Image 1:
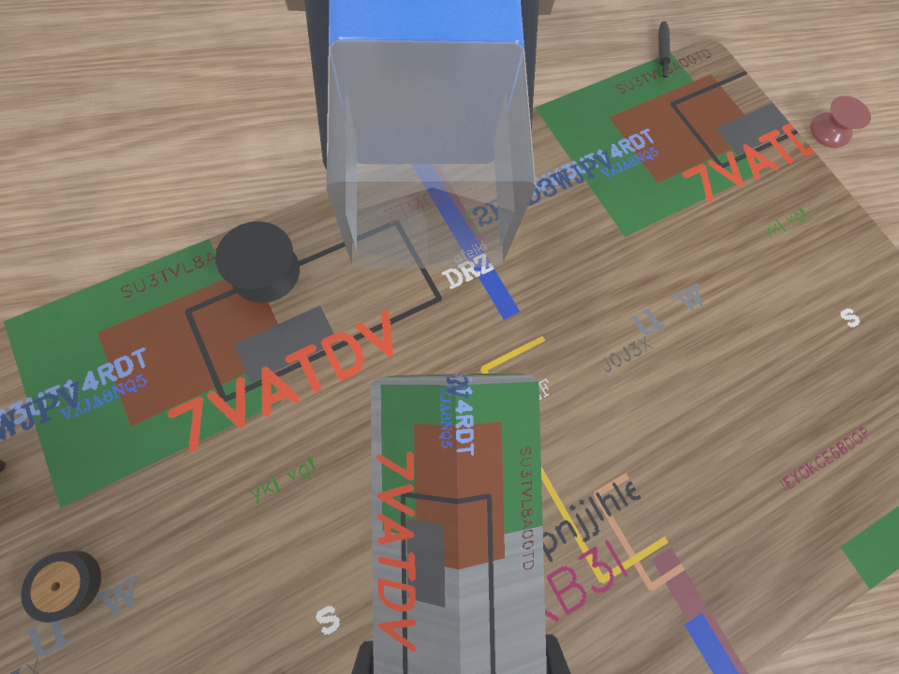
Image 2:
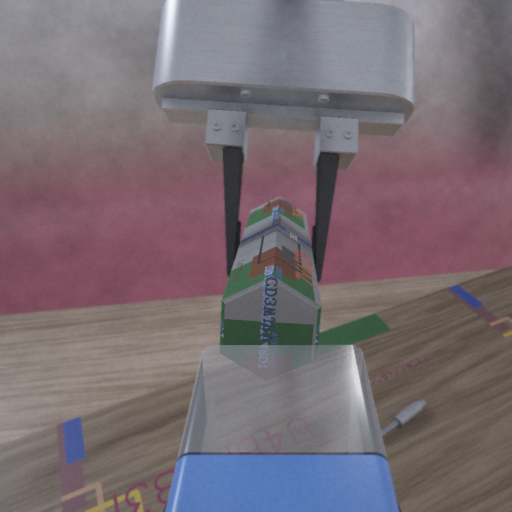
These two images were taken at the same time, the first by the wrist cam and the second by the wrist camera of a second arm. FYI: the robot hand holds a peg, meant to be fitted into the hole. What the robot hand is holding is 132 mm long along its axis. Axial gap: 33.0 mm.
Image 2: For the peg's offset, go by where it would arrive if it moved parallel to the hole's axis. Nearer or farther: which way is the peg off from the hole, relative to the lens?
Nearer
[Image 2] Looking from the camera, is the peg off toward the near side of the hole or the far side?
Near side
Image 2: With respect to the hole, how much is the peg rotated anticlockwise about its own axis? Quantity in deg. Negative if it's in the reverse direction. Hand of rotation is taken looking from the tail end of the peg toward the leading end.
4
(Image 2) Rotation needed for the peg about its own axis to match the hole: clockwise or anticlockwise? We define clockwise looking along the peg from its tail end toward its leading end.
clockwise
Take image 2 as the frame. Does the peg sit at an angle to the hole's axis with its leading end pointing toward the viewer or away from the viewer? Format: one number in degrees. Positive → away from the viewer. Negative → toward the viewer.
-10
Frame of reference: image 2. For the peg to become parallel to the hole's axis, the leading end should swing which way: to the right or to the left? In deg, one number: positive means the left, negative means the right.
-1
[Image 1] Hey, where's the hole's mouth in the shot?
(429, 232)
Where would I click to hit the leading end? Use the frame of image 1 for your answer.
(454, 375)
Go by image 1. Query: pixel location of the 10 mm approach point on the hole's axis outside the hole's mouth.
(431, 274)
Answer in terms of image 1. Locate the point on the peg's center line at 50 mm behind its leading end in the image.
(458, 620)
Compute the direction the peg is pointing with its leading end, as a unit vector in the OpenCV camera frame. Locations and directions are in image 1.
[-0.02, -1.00, 0.05]
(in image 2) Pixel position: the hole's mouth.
(282, 415)
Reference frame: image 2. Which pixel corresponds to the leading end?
(269, 331)
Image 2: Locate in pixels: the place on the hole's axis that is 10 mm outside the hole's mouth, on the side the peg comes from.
(282, 387)
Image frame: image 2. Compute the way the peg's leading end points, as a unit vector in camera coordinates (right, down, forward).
[-0.01, 0.20, -0.98]
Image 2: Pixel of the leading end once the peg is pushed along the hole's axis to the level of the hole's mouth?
(266, 410)
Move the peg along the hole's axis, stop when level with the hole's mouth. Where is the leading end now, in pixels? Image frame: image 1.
(448, 229)
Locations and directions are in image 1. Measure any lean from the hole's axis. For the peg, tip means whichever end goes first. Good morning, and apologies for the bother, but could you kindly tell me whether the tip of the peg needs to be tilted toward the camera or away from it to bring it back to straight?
Away
